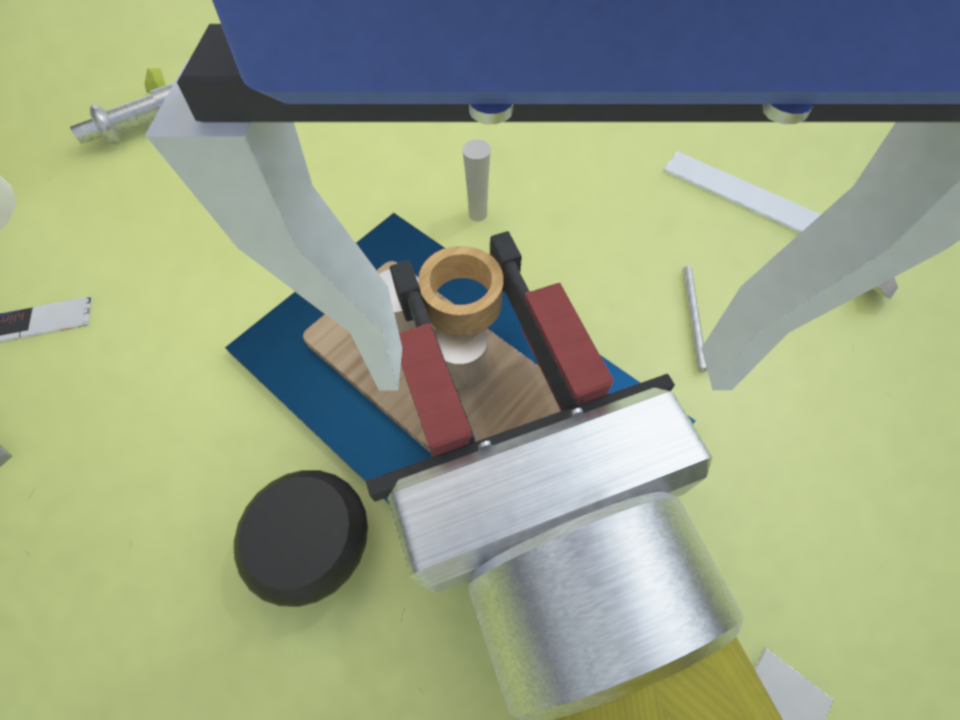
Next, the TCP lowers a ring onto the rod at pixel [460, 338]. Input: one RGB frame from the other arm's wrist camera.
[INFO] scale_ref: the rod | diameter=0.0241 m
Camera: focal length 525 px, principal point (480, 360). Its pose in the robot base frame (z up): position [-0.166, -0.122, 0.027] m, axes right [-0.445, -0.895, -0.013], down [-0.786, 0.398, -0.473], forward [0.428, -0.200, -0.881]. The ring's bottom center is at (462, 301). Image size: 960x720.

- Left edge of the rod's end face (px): (432, 341)
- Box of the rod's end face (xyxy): [432, 315, 487, 363]
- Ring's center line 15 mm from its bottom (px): (460, 281)
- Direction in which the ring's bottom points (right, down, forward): [0.01, 0.46, 0.89]
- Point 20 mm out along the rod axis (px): (457, 313)
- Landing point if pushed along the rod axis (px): (462, 302)
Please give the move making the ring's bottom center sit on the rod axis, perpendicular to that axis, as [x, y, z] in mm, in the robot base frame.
[-16.9, 9.1, 0.0]
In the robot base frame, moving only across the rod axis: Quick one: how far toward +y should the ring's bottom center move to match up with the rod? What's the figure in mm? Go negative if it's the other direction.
9.1
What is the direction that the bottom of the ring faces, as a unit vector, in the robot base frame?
[0.01, 0.00, -1.00]
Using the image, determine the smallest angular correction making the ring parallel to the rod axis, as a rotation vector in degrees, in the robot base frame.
[0, 1, 0]
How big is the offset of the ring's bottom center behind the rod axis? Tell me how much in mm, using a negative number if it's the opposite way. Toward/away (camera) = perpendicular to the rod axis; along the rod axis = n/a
19.1
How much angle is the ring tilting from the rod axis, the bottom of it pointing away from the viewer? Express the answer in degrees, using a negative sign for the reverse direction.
1
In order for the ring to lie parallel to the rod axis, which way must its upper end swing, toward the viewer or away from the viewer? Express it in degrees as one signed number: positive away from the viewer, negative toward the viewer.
1
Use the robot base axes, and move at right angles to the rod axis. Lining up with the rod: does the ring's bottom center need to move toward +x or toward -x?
-x
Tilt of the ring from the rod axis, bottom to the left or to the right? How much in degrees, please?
0 degrees
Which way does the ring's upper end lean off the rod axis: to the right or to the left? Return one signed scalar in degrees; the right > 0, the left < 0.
0
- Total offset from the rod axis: 19.2 mm
